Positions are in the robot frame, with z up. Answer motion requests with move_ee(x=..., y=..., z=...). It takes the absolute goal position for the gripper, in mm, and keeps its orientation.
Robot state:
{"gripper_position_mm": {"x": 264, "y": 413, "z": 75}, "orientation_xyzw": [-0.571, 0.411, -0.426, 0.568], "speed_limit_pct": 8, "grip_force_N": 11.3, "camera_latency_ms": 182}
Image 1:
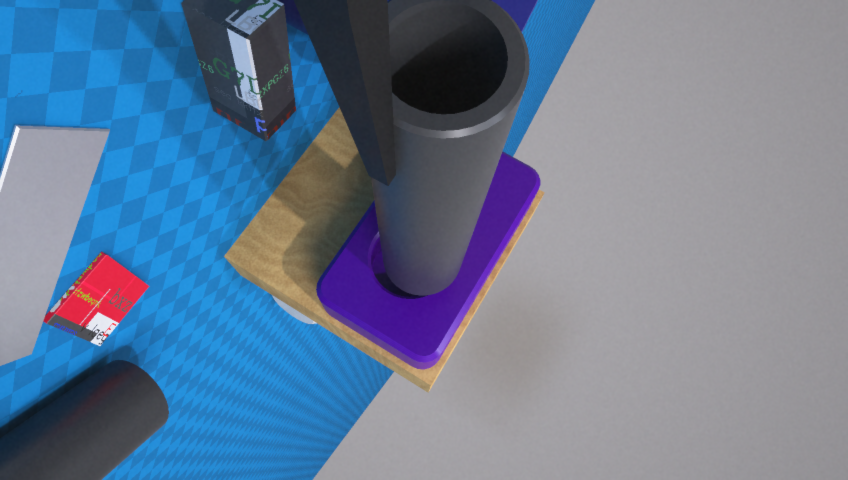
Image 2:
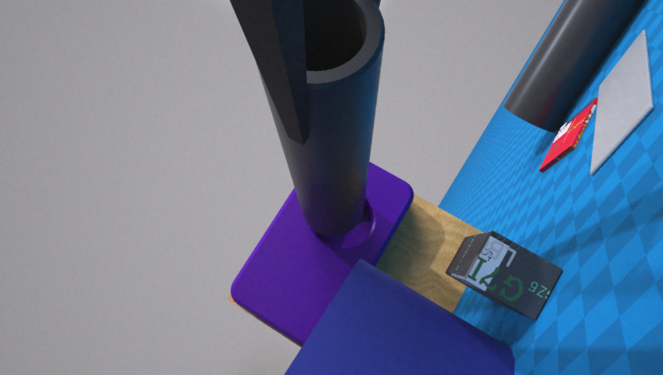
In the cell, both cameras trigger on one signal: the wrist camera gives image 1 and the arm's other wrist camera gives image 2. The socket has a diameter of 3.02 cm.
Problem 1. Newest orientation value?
[-0.571, 0.411, -0.426, 0.568]
